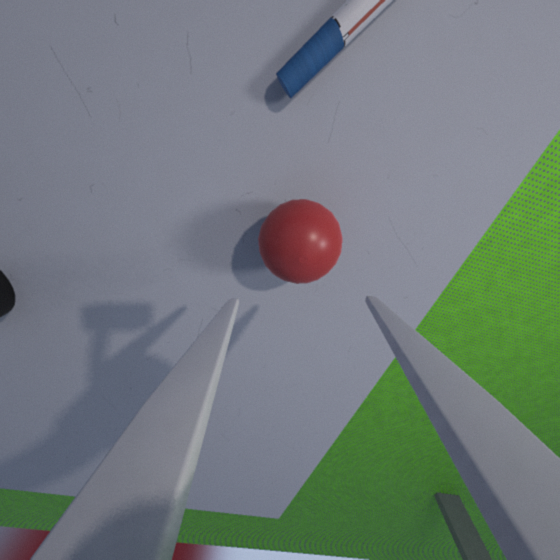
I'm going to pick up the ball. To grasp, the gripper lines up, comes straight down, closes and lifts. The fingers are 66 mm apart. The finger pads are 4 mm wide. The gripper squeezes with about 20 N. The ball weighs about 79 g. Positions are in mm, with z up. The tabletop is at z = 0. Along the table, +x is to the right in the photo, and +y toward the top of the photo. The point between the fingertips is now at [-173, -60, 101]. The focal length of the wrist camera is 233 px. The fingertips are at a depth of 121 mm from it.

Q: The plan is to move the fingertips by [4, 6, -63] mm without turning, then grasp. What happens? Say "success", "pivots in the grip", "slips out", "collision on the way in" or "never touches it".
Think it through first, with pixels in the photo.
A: Open fingertips: [256, 247] and [345, 246]
Their height above the table: 38 mm
Way in: clear.
The fingers overlap it by 25 mm from their tips.
Width at the pads: 60 mm
Once gripped, the pads press on it about 10° from head-on.
Weight: about 79 g
Center of mass: [299, 242], 1 mm horizontally from the middle of where it's gripped
The pads can hold that.
Answer: success

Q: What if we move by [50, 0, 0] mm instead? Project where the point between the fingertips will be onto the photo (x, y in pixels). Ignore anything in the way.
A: [397, 300]

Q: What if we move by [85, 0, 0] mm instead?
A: [464, 300]

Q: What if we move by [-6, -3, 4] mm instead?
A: [289, 309]

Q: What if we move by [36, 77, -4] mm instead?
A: [406, 123]
